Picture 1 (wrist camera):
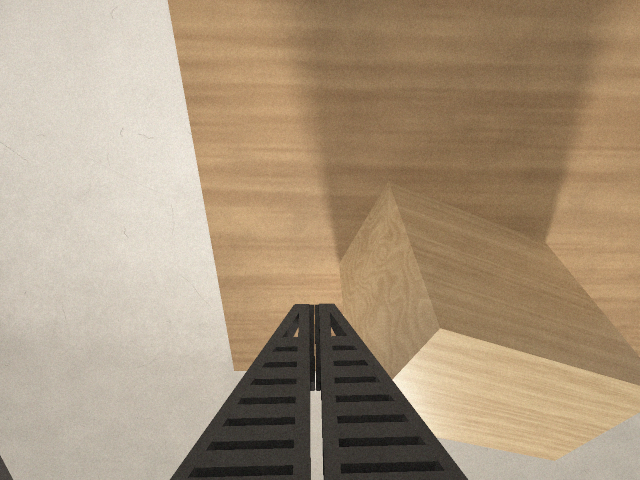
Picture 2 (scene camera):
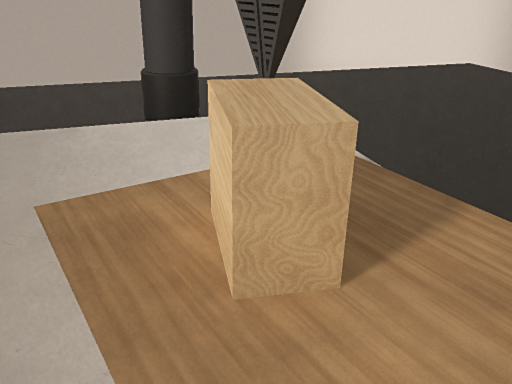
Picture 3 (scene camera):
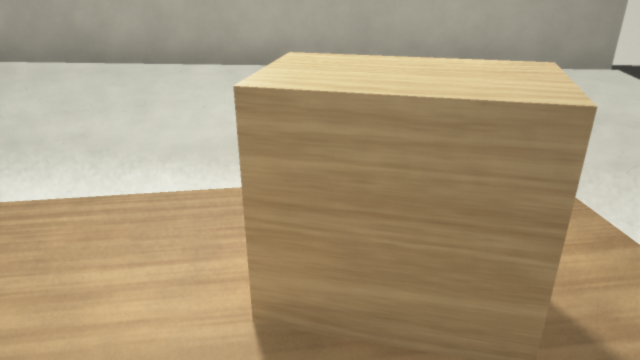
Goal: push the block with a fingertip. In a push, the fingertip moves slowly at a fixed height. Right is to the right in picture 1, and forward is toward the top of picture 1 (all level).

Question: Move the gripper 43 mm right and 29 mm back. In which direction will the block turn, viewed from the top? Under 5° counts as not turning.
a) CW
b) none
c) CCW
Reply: b

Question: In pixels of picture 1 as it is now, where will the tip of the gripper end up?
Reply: (433, 362)

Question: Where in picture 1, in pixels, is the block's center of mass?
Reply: (467, 314)

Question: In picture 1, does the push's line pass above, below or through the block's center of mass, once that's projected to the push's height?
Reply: Through it
